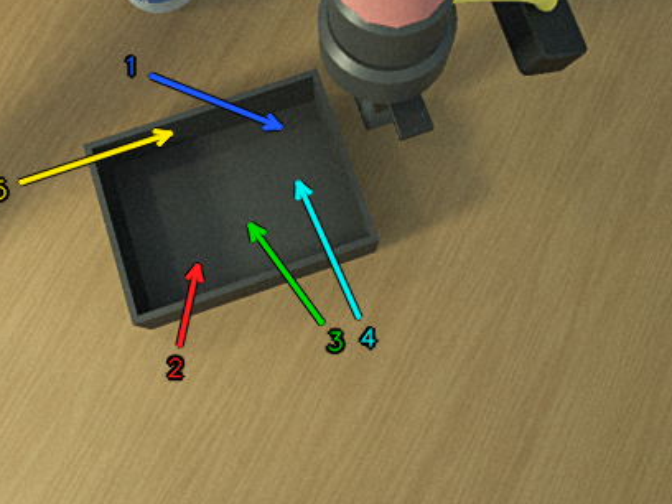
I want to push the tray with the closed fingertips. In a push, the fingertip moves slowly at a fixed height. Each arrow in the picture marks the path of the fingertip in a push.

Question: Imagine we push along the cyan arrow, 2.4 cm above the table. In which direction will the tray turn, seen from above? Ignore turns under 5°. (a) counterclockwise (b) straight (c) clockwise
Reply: a
